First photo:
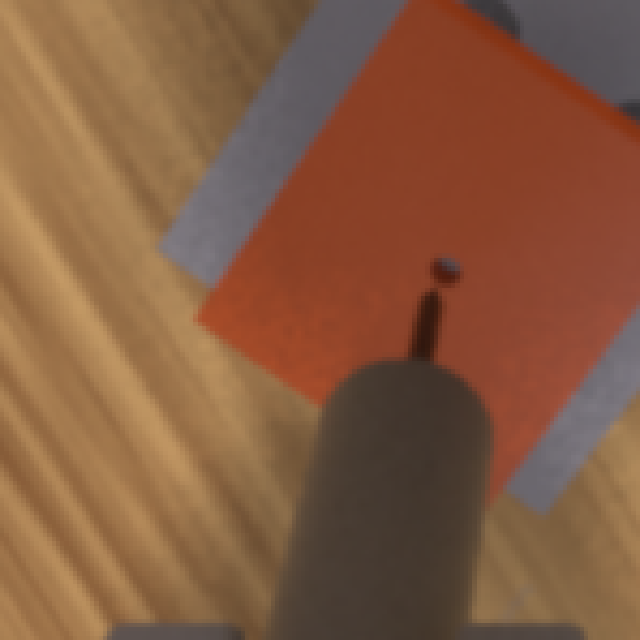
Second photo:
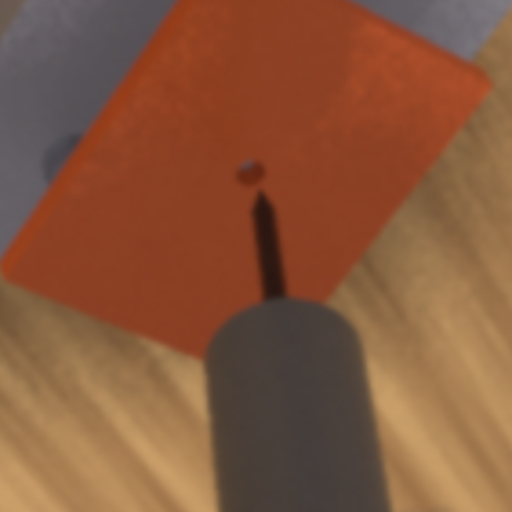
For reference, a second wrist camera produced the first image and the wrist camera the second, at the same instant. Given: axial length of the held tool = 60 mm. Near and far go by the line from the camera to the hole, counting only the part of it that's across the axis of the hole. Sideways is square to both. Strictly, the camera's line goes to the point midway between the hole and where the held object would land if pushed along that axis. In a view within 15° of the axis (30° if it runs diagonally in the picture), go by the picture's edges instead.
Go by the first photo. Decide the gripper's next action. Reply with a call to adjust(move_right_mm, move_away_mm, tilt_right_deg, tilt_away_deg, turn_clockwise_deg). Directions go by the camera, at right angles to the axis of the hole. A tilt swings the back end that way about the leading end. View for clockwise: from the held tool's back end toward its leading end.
adjust(0.1, -0.1, -8, 6, 0)
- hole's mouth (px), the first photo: [445, 271]
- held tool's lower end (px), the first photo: [434, 288]
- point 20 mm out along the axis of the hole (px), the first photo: [361, 427]
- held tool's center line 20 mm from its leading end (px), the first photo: [404, 442]
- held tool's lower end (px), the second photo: [260, 190]
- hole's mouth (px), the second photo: [250, 173]
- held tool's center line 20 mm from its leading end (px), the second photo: [284, 365]
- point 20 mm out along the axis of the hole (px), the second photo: [324, 335]
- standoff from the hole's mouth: 2.3 mm
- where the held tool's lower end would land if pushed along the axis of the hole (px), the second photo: [252, 173]
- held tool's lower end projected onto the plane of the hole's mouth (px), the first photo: [443, 271]
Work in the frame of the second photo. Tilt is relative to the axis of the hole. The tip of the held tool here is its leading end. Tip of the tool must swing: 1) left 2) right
1
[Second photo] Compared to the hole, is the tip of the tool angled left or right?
Right.
